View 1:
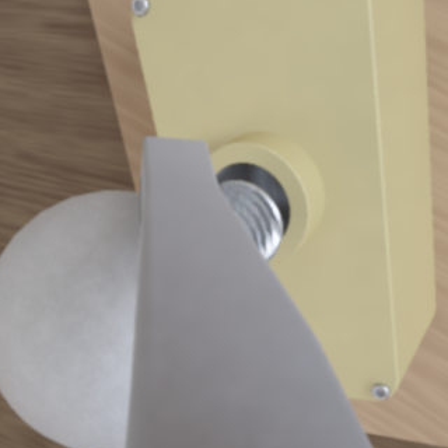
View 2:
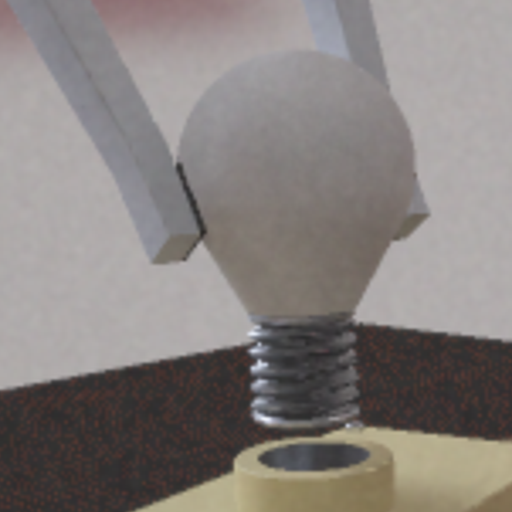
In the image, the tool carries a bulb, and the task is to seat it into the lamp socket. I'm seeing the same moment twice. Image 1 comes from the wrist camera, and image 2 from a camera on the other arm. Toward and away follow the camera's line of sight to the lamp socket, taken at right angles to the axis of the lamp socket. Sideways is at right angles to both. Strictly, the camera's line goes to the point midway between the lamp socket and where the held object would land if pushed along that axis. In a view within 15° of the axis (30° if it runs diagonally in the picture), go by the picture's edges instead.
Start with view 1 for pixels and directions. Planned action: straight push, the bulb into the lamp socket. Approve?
No. Move the bulb 2.5 mm up in the image and 1.6 mm farther from the camera. Then guide it straight in.
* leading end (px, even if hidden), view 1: [242, 223]
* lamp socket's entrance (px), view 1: [247, 208]
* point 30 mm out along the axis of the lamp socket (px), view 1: [194, 248]
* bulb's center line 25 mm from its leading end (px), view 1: [196, 259]
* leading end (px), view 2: [306, 417]
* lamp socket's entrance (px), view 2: [313, 456]
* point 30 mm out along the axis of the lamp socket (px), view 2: [308, 330]
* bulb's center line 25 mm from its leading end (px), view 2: [301, 312]
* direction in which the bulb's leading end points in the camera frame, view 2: [0.03, 0.99, 0.16]
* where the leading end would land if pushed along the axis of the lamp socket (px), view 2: [307, 453]
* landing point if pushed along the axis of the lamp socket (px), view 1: [256, 212]
